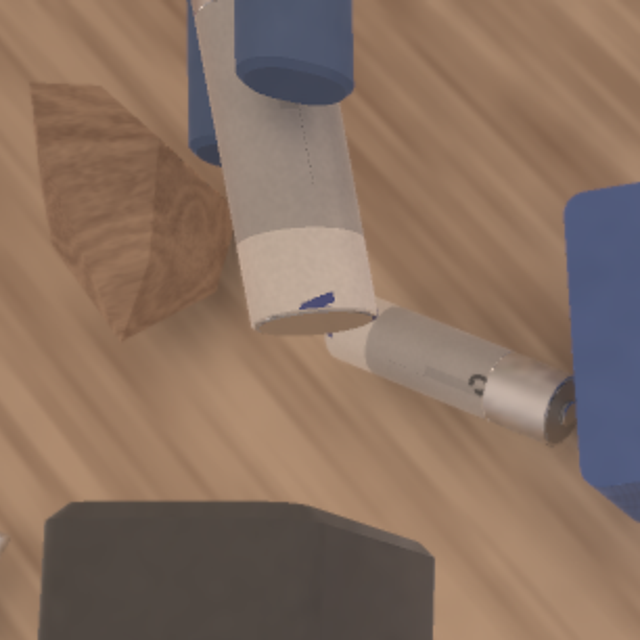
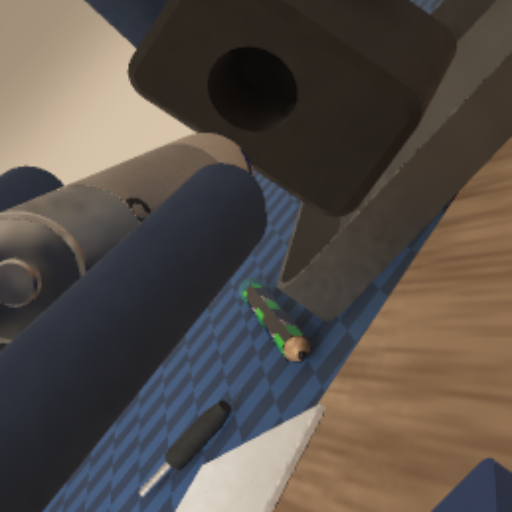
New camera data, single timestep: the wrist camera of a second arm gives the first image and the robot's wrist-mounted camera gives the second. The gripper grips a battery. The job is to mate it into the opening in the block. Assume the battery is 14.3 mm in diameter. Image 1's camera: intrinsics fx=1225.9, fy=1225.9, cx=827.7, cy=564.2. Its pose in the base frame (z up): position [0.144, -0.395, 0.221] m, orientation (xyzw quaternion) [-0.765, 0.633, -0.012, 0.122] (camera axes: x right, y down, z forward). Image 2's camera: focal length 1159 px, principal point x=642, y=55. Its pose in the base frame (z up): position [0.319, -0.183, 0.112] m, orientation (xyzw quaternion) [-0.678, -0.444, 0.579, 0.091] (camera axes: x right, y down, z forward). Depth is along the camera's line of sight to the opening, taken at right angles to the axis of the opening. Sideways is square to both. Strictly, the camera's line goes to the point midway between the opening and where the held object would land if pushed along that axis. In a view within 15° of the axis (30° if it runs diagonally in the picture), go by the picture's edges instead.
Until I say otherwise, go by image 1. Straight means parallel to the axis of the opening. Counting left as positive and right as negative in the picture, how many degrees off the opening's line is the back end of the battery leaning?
11.8°
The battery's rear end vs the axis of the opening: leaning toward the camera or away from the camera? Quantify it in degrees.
3.1 degrees toward
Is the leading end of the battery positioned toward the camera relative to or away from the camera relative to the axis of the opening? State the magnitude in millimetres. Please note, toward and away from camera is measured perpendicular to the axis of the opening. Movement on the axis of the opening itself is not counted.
2.1 mm away
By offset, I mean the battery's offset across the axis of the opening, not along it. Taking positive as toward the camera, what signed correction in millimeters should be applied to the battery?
+2.1 mm
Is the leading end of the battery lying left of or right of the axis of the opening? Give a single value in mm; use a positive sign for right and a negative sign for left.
4.9
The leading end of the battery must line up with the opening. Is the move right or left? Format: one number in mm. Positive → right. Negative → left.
-4.9
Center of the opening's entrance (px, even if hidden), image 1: x=262, y=522
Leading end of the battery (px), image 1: x=316, y=324
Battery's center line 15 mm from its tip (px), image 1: x=293, y=200
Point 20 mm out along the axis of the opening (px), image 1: x=269, y=353
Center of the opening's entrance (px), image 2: x=252, y=89
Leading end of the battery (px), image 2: x=207, y=180
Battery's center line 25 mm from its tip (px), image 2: x=129, y=221
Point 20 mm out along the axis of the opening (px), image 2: x=208, y=135
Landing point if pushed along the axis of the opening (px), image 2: x=261, y=119
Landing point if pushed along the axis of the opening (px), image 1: x=308, y=526
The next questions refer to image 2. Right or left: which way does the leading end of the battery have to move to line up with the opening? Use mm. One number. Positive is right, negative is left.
-0.9
